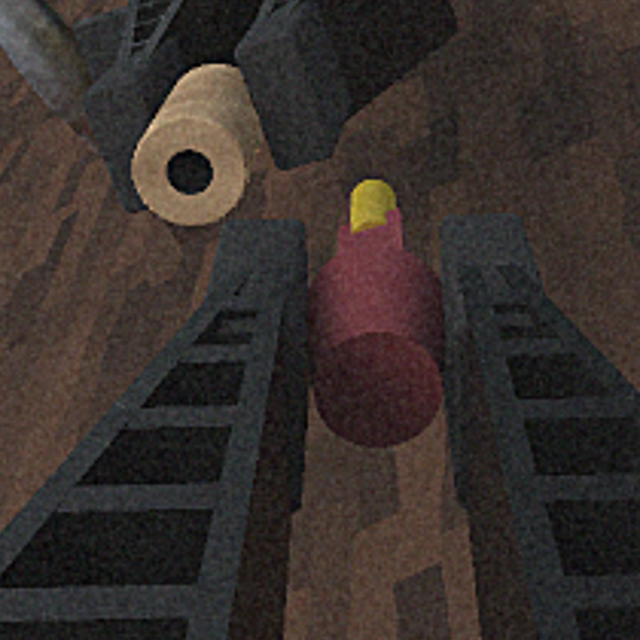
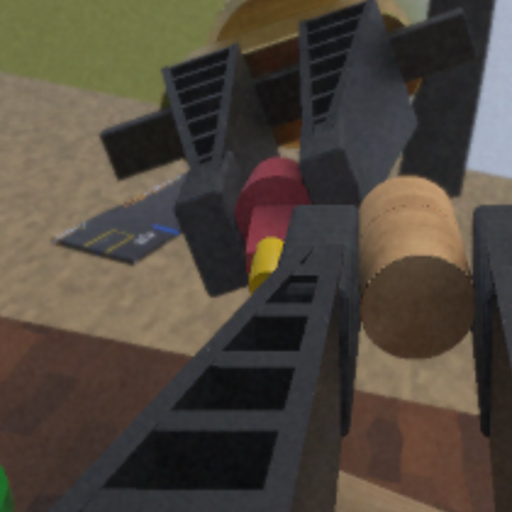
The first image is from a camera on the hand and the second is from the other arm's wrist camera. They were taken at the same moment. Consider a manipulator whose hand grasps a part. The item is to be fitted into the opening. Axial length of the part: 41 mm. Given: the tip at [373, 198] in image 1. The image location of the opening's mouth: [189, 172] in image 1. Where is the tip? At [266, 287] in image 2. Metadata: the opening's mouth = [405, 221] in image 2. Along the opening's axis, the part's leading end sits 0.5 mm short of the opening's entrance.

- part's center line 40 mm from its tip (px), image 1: [377, 383]
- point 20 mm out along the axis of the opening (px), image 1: [157, 239]
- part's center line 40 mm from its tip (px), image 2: [279, 188]
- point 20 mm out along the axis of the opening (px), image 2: [397, 167]
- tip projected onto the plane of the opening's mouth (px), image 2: [266, 289]
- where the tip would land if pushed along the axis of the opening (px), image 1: [373, 196]

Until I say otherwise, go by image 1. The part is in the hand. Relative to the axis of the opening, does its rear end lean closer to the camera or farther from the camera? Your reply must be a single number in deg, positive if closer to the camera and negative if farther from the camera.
-2

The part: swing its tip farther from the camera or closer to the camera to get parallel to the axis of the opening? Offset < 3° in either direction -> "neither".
neither

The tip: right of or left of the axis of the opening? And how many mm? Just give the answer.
right, 25 mm

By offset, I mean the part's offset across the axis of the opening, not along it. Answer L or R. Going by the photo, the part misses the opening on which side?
R

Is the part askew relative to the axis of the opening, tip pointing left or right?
left

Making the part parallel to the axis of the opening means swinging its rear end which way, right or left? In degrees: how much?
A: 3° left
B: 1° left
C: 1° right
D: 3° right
A
